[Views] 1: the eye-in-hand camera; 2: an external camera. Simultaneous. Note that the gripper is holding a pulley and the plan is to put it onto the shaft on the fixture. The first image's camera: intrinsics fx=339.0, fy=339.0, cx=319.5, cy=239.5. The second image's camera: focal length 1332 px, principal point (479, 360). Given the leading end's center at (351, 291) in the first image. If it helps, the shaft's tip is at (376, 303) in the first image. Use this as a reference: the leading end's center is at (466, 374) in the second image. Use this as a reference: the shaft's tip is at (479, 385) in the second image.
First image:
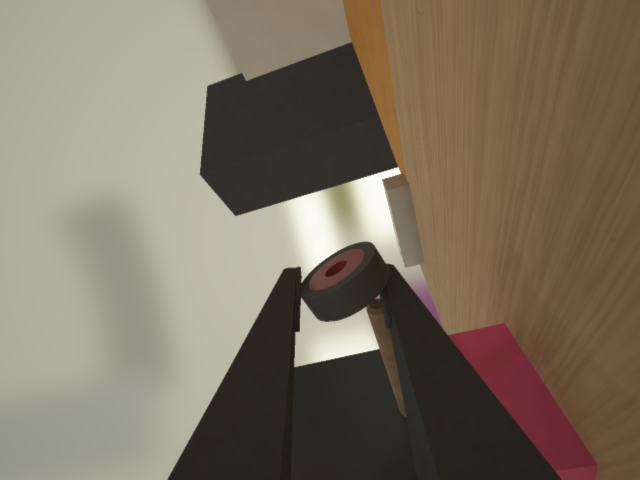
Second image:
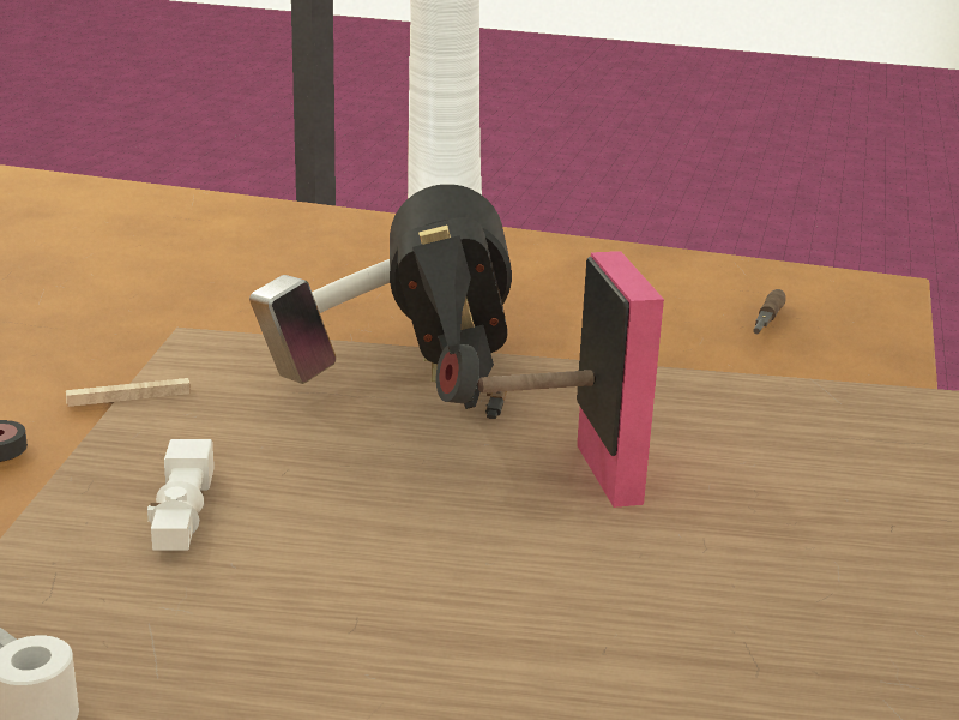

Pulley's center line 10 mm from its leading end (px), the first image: (336, 269)
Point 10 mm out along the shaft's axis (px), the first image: (369, 281)
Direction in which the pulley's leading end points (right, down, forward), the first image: [0.55, 0.80, 0.26]
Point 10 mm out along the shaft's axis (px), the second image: (460, 386)
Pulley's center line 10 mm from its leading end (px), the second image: (449, 372)
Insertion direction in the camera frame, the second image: [0.98, -0.06, 0.21]
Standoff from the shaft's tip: 7 mm
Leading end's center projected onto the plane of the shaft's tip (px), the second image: (479, 373)
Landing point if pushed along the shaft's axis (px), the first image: (356, 306)

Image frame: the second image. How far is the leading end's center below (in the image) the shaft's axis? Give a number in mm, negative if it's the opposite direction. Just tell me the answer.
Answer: -6

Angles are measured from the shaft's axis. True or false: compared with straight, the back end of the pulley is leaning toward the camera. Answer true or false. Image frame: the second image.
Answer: true

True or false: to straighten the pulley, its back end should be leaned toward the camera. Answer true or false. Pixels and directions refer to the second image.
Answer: false

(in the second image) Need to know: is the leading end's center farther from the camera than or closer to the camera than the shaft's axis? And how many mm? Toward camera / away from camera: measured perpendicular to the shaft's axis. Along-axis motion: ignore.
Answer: 4 mm closer

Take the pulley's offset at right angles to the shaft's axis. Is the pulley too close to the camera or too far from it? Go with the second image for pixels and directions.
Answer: Too close

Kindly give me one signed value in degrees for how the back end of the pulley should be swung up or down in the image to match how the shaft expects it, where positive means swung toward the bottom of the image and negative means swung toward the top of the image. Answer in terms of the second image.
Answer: +9.9°

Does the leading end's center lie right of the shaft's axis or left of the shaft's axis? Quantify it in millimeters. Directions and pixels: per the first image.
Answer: 7 mm left

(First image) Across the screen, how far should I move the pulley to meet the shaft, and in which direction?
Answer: 7 mm to the right
